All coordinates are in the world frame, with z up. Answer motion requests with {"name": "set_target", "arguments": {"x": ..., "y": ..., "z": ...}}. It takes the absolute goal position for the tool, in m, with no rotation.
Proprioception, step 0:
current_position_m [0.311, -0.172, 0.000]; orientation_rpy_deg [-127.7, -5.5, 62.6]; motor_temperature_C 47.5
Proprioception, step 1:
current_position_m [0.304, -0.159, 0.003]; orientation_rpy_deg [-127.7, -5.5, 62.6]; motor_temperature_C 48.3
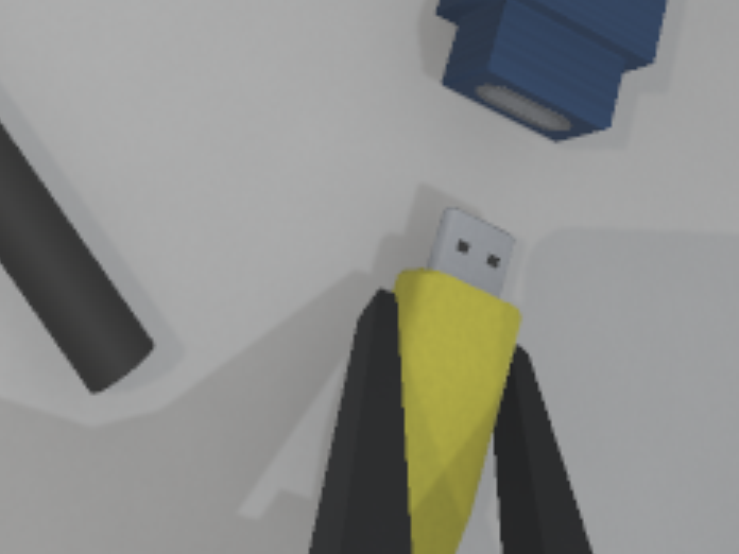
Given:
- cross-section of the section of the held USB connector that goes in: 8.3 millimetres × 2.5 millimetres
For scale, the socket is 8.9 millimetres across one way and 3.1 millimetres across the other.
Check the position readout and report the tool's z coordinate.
0.003 m
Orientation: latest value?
[-127.7, -5.5, 62.6]
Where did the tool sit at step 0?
[0.311, -0.172, 0.000]
